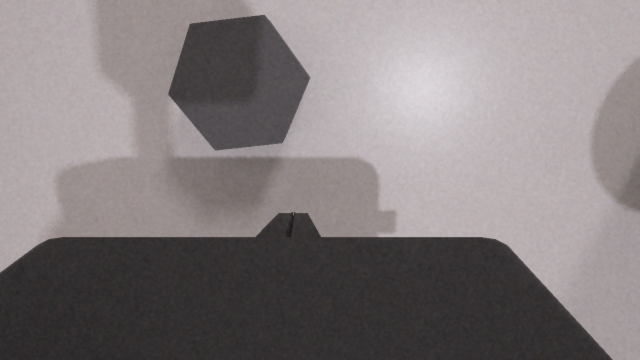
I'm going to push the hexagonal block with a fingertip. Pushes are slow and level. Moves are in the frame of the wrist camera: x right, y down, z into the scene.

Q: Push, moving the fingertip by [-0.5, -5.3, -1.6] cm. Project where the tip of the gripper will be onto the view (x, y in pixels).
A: [278, 84]

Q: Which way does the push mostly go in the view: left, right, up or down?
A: up

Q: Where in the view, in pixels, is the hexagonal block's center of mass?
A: [243, 85]

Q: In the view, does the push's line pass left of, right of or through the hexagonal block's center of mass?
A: Right of it

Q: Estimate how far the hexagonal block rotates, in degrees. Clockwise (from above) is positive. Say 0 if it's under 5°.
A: -18

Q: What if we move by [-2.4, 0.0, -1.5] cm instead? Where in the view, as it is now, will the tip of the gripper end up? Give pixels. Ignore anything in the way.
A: [227, 221]

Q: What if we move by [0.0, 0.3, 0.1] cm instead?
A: [293, 223]
